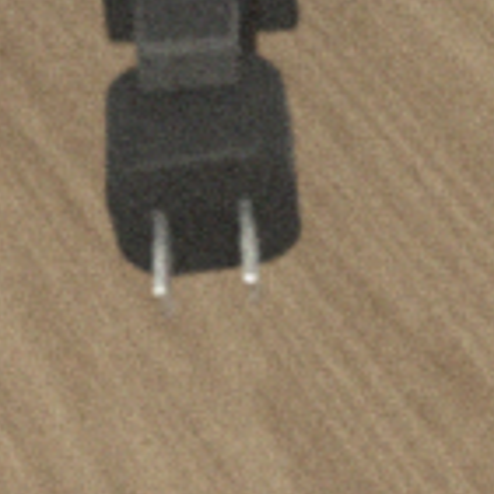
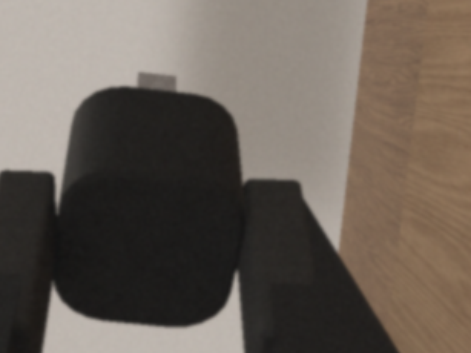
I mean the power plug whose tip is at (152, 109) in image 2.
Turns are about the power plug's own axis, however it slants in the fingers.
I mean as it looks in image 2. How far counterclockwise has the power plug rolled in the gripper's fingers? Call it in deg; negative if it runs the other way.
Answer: -5

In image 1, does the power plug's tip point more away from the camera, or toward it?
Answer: Toward
